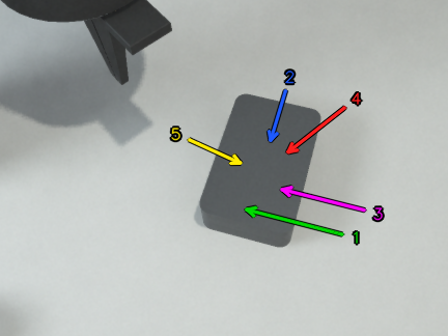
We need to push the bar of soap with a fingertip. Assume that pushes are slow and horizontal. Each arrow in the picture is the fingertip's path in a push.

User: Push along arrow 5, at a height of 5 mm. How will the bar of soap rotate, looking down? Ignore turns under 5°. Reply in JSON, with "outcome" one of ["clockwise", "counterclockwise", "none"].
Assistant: {"outcome": "none"}
